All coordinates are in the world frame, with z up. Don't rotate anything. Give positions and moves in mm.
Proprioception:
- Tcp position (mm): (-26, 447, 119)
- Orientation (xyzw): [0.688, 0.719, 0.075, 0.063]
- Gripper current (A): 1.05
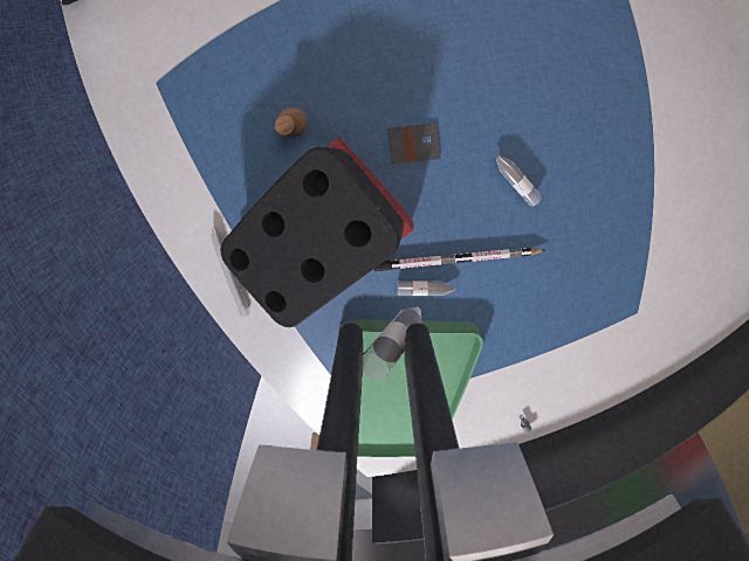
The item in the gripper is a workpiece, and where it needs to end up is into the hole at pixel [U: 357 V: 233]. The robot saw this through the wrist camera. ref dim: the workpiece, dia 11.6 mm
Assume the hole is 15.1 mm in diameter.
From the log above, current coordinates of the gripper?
(-26, 447, 119)
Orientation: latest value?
[0.688, 0.719, 0.075, 0.063]
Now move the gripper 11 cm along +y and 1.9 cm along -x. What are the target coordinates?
(-45, 557, 119)
